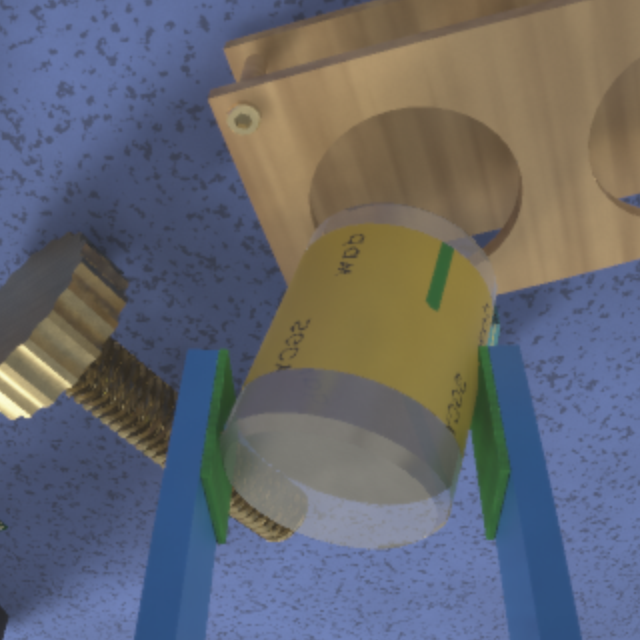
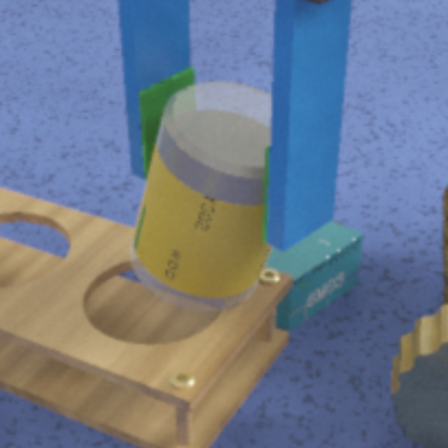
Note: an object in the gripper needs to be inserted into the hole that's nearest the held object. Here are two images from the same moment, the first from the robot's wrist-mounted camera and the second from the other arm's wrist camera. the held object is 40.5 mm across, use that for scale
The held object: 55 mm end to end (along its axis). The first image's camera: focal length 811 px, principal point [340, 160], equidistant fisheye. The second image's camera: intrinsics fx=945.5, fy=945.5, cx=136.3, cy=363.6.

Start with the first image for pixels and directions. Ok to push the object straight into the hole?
No. Swing the object's back end 16° to the right and 3° nearer to the camera, pivoting on its leading end. Shift the object 4.8 mm to the right and 13.5 mm nearer to the camera. Then guide it straight in.
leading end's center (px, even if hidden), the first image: [401, 272]
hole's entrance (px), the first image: [416, 201]
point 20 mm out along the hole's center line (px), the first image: [425, 263]
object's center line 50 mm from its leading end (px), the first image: [335, 473]
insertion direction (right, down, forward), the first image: [0.00, -0.53, 0.85]
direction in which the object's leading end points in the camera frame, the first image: [0.27, -0.58, 0.77]
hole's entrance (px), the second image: [153, 298]
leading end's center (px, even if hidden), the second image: [192, 267]
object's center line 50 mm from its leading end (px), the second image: [235, 136]
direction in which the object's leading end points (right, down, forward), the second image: [-0.19, 0.63, 0.76]
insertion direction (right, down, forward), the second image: [0.06, 0.74, 0.67]
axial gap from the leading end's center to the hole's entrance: 5.6 mm
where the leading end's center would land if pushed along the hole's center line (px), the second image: [193, 282]
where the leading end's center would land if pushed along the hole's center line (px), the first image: [400, 256]
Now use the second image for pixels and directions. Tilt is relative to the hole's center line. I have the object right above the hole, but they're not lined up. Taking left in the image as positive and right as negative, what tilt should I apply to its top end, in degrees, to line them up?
14°
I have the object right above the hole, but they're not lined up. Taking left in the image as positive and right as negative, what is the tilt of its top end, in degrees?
-14°
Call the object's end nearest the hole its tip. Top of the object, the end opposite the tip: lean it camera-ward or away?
Away
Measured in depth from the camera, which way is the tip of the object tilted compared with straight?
Away from the camera
